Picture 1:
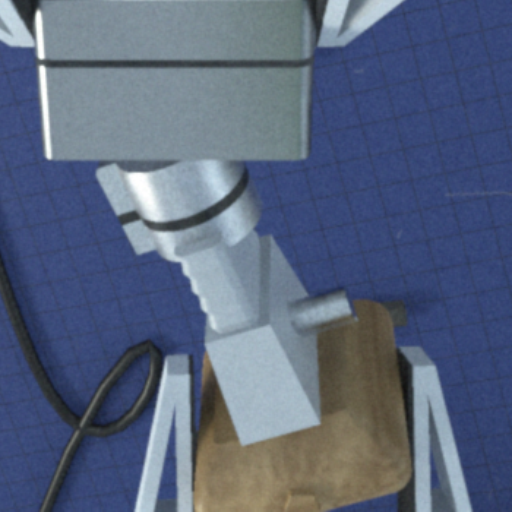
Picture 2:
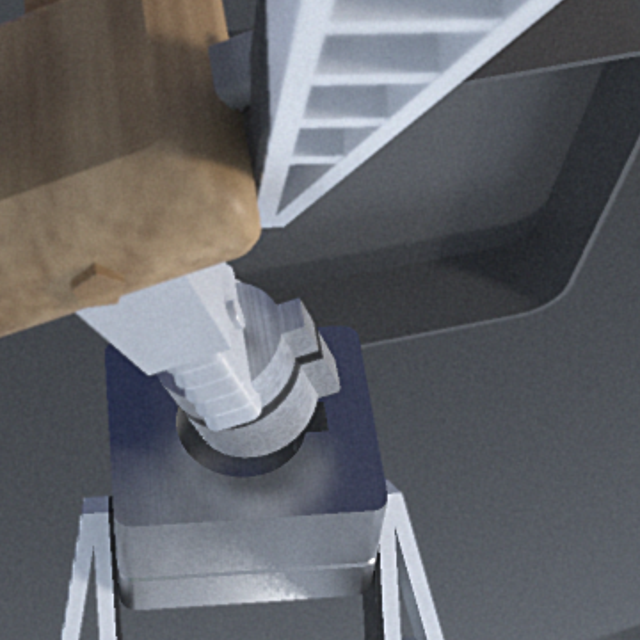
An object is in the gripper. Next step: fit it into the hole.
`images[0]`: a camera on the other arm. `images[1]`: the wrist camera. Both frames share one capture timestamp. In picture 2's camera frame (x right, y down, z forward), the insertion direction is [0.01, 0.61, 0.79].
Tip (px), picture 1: [167, 138]
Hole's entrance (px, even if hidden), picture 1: [180, 104]
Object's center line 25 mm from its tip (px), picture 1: [232, 273]
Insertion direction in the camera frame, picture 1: [0.00, -0.89, -0.46]
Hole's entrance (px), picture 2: [241, 421]
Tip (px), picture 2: [257, 402]
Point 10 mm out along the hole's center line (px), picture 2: [243, 378]
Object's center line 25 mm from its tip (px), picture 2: [187, 297]
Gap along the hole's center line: 5.2 mm
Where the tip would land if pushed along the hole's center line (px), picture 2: [256, 424]
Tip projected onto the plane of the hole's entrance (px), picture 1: [166, 106]
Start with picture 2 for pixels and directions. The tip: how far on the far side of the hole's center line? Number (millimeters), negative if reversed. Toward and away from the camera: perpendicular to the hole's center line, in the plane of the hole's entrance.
-0.3
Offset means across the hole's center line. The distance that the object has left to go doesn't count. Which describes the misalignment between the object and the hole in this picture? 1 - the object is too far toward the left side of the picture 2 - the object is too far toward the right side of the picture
2
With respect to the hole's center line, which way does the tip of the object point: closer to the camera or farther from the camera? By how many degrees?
4 degrees farther
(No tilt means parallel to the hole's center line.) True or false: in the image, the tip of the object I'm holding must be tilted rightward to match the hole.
False
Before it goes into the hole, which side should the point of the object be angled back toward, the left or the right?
It should be angled back toward the left.
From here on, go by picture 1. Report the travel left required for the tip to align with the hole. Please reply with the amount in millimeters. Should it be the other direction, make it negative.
-2.0
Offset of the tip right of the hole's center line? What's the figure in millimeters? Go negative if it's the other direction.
-2.0
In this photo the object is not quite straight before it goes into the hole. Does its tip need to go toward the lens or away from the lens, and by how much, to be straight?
Toward the lens, 2°
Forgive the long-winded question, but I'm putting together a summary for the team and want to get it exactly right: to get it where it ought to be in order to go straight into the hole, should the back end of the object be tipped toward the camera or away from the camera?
Away
